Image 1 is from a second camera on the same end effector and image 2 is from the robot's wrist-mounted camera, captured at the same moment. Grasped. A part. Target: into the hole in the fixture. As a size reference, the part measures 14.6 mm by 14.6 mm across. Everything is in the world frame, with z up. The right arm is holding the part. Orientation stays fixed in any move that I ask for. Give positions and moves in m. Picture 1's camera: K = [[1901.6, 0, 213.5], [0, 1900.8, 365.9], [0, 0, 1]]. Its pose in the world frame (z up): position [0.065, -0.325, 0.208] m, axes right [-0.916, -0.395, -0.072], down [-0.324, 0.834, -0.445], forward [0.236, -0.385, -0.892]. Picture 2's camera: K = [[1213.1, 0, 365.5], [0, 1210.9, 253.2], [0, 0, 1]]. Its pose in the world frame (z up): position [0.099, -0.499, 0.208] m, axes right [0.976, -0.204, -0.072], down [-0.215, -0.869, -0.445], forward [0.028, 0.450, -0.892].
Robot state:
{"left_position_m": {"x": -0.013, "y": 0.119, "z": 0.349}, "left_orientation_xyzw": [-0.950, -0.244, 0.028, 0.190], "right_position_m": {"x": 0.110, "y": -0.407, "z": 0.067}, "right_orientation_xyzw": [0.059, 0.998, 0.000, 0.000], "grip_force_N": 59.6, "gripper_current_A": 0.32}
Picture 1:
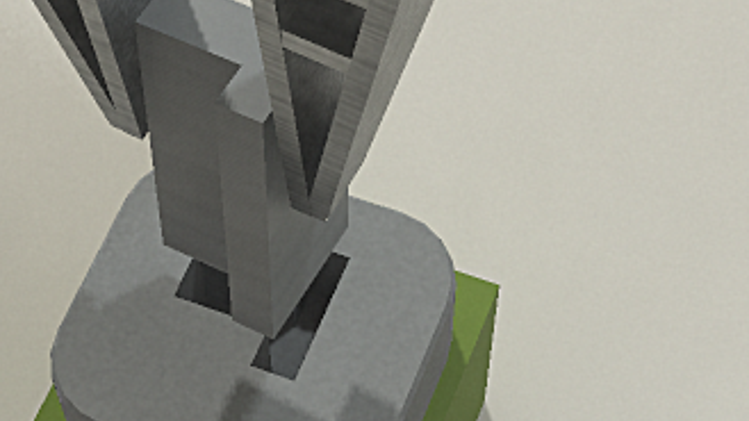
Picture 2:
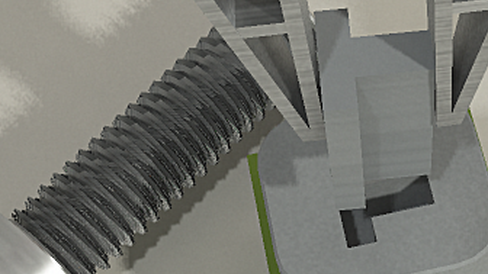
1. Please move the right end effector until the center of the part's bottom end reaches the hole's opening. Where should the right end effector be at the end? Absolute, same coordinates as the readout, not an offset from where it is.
{"x": 0.110, "y": -0.408, "z": 0.057}
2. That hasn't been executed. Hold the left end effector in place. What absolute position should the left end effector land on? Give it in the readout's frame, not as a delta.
{"x": -0.013, "y": 0.119, "z": 0.349}
